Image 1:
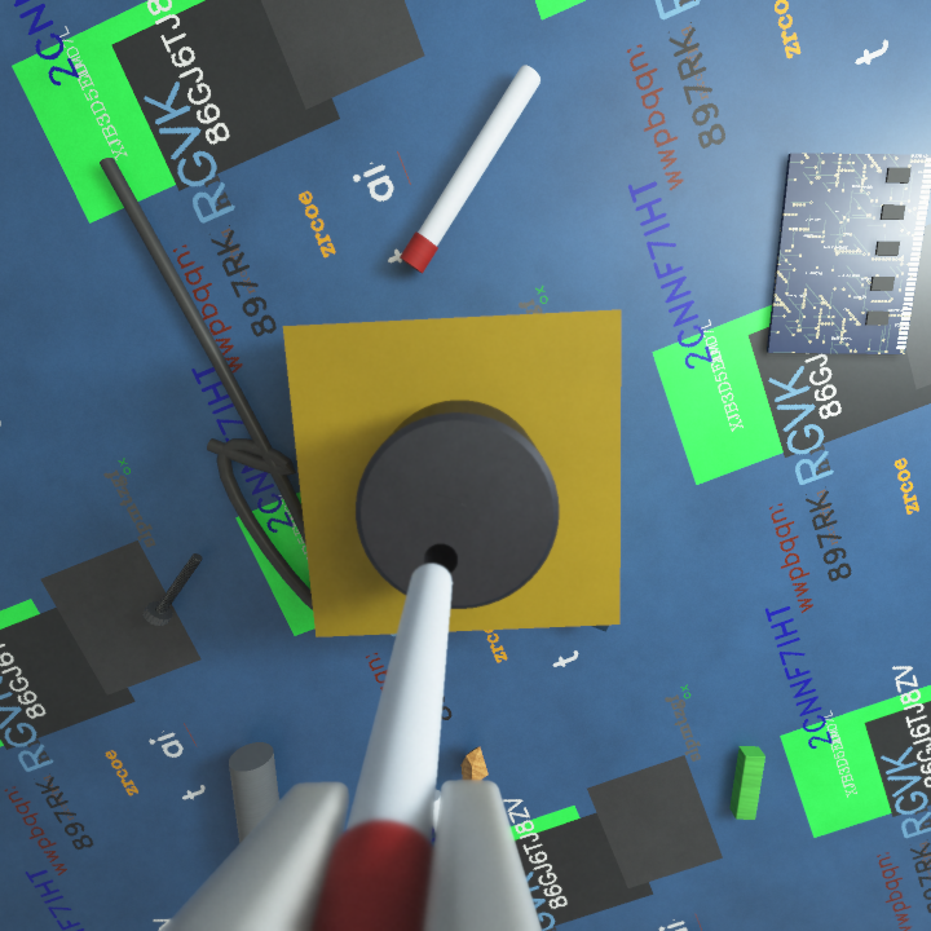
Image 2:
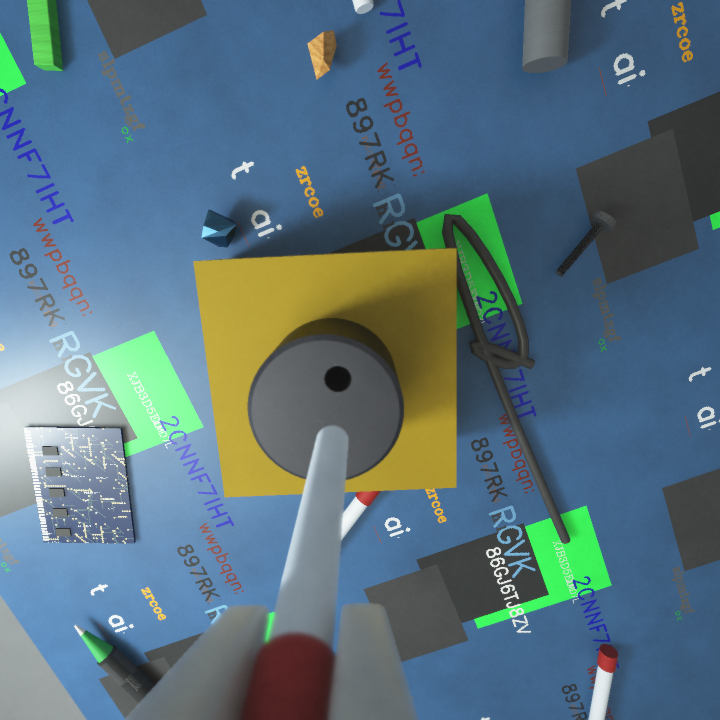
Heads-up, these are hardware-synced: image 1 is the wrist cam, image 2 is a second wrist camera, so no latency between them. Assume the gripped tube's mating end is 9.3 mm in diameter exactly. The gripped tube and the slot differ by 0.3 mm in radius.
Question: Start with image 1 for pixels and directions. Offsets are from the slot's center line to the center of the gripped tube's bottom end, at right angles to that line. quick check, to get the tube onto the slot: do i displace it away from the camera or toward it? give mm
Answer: away from the camera, 8 mm
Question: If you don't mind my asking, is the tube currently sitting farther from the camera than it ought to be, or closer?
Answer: closer
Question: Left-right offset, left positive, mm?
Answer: 2 mm
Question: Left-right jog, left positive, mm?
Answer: -2 mm
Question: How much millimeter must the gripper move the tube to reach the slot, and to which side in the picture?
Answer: 2 mm to the right
